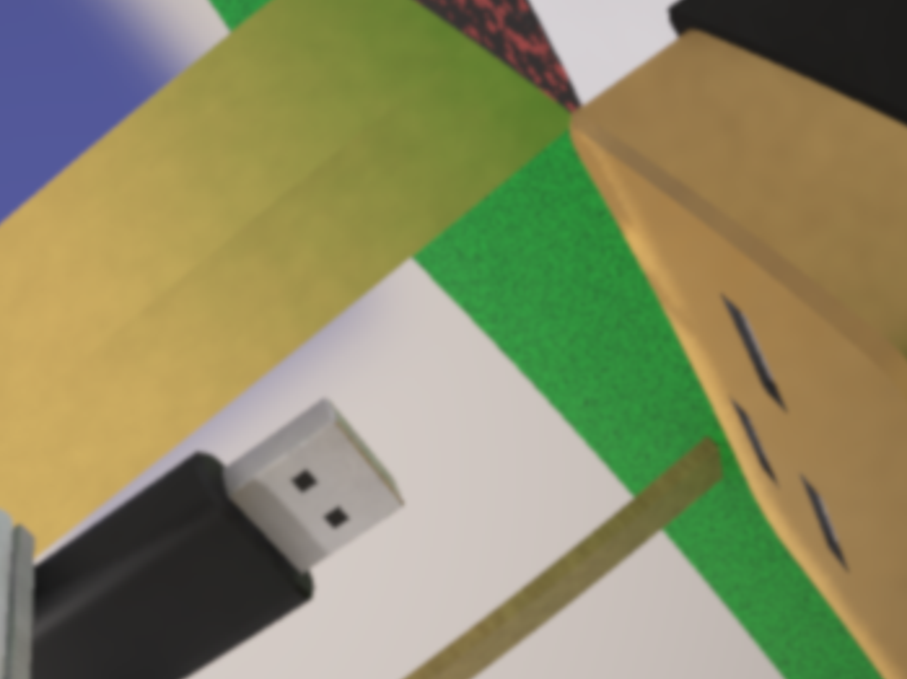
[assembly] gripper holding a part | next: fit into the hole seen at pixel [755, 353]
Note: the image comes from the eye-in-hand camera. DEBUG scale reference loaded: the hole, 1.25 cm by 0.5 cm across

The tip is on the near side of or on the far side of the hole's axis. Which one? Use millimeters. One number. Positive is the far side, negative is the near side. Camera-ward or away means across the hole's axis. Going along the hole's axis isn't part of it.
-3.6
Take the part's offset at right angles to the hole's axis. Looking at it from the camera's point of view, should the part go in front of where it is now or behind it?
behind
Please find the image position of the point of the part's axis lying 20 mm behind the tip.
[192, 569]
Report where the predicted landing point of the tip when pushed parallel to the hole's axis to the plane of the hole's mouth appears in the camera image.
[684, 232]
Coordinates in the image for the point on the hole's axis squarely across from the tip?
[443, 563]
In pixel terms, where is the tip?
[366, 450]
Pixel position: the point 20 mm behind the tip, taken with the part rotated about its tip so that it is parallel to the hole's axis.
[190, 566]
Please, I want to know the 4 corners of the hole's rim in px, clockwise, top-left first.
[718, 291], [744, 314], [788, 414], [764, 389]
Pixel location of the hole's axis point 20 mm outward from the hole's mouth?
[579, 474]
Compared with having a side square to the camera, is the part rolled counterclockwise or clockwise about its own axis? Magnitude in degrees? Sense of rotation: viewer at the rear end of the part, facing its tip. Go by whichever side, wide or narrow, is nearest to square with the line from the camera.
34.0° clockwise
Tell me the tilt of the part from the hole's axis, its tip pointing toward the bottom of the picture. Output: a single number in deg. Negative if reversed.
-0.9
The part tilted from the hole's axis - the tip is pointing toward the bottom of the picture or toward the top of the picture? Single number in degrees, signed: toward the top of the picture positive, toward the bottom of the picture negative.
0.9
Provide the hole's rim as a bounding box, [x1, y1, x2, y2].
[718, 291, 788, 414]
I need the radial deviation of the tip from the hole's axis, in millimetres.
13.0
